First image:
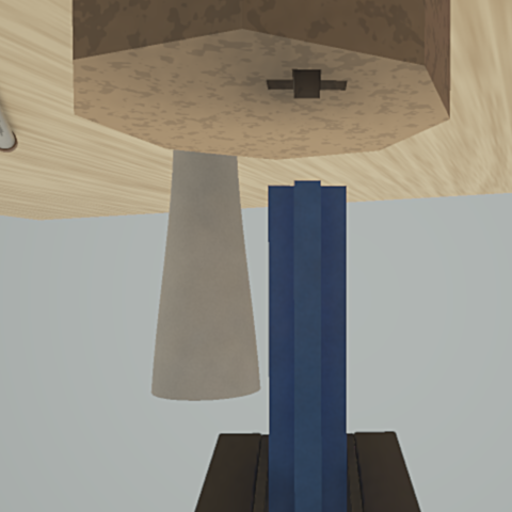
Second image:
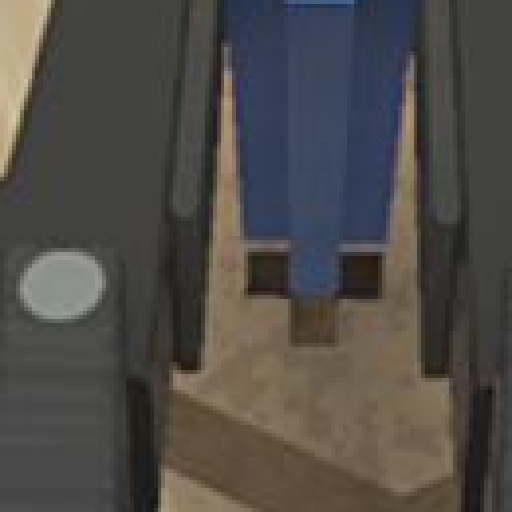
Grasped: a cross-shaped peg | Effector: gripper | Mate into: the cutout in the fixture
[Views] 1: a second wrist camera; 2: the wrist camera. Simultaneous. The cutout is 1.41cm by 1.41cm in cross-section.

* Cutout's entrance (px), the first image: (306, 84)
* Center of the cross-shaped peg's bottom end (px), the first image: (307, 187)
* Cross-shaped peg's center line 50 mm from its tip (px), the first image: (308, 467)
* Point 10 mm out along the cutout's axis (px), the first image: (306, 142)
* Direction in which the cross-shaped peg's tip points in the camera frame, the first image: [0.00, -1.00, -0.02]
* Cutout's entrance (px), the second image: (314, 275)
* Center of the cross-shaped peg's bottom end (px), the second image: (315, 219)
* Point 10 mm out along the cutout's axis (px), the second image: (315, 245)
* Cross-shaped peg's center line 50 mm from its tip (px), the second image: (320, 9)
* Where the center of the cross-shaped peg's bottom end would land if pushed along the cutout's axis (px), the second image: (313, 274)
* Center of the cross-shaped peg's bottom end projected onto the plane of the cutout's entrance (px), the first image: (307, 85)

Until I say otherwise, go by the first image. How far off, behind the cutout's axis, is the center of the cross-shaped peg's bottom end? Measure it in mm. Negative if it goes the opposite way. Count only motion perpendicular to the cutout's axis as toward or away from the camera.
0

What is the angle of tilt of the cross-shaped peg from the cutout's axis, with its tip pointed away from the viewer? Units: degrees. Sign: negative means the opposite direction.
0.0
